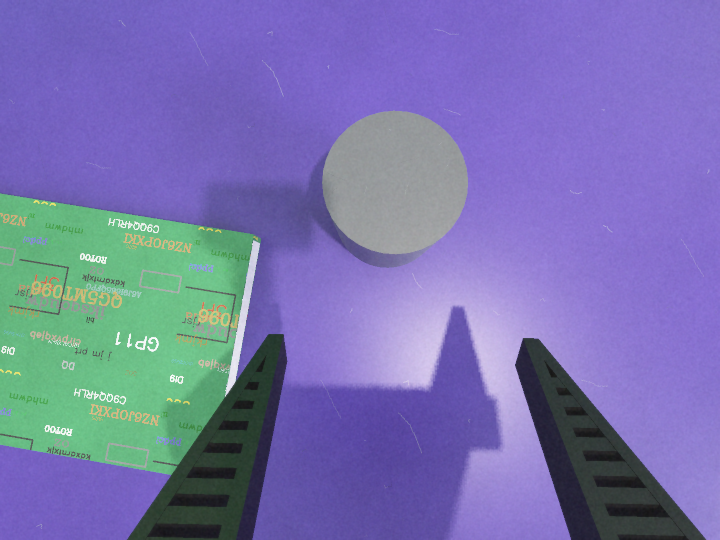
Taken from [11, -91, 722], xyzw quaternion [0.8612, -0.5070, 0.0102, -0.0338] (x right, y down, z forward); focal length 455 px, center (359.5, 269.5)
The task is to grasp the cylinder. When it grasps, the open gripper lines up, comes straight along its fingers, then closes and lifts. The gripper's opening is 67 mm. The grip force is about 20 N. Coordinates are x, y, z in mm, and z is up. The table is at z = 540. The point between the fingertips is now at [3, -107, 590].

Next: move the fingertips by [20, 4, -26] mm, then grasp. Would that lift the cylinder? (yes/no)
no

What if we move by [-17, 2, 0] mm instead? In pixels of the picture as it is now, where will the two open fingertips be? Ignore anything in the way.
[249, 395] and [483, 399]
